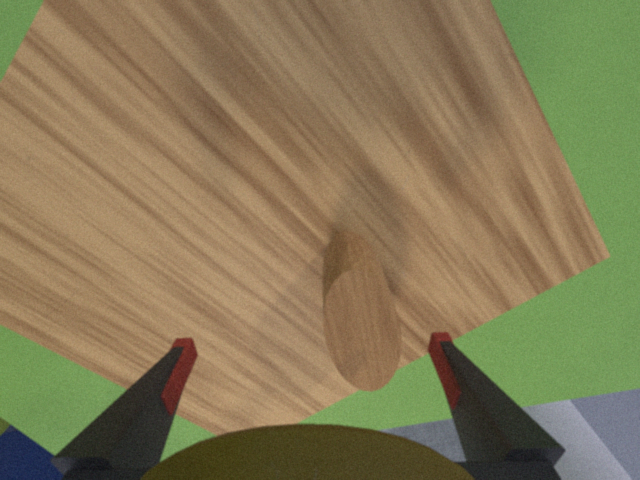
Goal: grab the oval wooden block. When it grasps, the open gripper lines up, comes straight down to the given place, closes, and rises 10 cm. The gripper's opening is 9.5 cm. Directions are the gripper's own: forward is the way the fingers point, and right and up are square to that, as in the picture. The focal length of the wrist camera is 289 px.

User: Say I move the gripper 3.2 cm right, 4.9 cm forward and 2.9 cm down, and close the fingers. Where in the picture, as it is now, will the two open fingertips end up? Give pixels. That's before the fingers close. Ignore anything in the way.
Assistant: [289, 314] and [446, 310]

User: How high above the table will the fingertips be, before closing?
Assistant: 0.9 cm

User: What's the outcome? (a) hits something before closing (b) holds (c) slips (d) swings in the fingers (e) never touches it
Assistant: b

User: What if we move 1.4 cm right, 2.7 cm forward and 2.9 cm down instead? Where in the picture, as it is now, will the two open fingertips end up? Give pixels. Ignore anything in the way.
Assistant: [252, 342] and [428, 338]

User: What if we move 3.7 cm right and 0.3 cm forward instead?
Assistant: [286, 338] and [514, 333]

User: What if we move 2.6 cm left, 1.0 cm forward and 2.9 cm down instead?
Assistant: [164, 371] and [359, 367]

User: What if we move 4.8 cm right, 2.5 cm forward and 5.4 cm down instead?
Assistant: [317, 375] and [483, 372]

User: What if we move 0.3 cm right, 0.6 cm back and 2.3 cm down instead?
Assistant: [211, 395] and [433, 390]

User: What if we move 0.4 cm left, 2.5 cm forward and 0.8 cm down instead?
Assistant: [209, 318] and [400, 313]

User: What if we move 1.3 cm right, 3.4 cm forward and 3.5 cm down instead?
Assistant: [254, 340] and [420, 337]
